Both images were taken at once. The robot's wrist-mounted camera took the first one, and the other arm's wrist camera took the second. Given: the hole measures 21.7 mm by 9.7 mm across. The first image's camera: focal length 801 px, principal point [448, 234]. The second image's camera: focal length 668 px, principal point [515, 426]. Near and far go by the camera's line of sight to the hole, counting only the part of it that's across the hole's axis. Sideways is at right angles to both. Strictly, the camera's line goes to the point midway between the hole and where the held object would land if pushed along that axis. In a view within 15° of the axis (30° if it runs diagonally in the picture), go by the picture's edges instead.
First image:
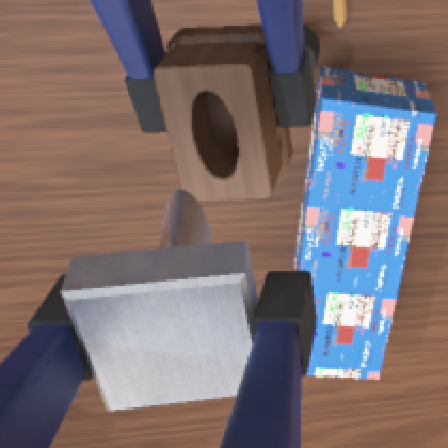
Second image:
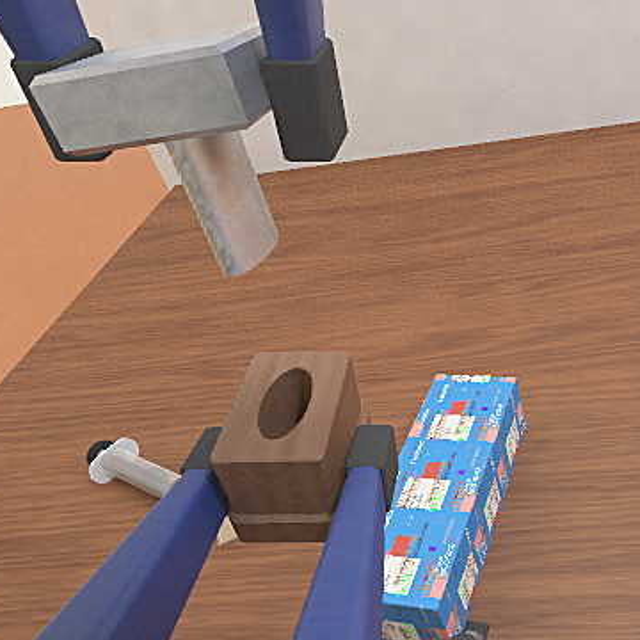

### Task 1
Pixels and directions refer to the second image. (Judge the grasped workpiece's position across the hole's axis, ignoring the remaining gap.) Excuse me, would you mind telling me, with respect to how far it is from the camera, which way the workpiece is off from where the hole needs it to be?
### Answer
Too far from the camera
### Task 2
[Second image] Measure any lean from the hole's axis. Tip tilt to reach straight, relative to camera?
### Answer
9° away from the camera.
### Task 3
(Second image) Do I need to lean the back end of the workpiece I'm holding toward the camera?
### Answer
Yes.
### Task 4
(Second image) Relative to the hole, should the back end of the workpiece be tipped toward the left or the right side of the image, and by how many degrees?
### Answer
Toward the right side, 5 degrees
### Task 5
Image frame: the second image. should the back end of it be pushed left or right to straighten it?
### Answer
right
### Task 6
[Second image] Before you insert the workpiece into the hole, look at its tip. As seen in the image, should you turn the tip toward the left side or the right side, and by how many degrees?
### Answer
The left side, 5 degrees
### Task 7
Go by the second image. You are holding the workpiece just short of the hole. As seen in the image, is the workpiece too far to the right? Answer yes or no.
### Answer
Yes
